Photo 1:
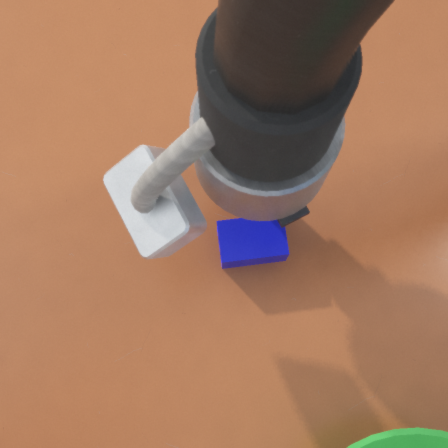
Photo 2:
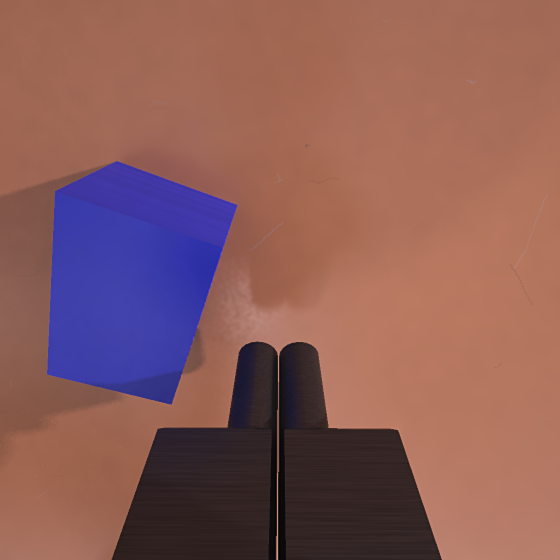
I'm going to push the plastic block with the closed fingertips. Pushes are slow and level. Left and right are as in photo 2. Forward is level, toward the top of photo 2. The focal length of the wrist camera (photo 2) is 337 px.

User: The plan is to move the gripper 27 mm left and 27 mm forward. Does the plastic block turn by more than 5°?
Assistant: Yes.

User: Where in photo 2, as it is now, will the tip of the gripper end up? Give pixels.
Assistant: (151, 272)

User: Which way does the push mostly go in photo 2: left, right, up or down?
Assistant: left
